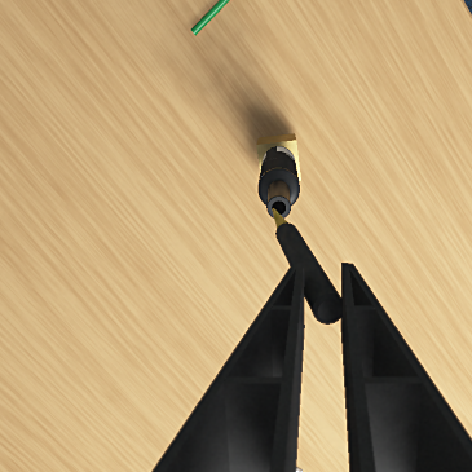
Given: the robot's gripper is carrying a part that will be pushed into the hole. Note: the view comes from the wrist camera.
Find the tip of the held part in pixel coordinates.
(273, 209)
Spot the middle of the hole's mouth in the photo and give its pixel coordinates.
(278, 207)
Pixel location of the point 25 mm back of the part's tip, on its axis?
(281, 224)
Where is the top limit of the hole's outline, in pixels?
(278, 200)
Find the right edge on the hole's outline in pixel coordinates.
(286, 207)
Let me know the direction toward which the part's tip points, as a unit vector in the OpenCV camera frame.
[-0.19, -0.32, 0.93]
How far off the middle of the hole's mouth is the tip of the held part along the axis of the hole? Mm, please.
Can't tell exactly from nearly end-on: roughly 12 to 38 mm. A look from the side would help.
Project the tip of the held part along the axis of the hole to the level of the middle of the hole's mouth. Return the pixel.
(274, 198)
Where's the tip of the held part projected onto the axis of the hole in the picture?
(278, 220)
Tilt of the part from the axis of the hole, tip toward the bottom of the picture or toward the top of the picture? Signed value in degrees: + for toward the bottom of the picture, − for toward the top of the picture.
0.5
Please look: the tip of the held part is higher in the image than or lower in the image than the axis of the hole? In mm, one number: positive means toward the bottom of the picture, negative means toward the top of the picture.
-4
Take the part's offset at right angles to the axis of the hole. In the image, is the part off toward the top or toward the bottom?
Top
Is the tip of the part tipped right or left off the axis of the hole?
Left
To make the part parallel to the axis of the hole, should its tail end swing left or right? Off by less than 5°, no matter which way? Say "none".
Left
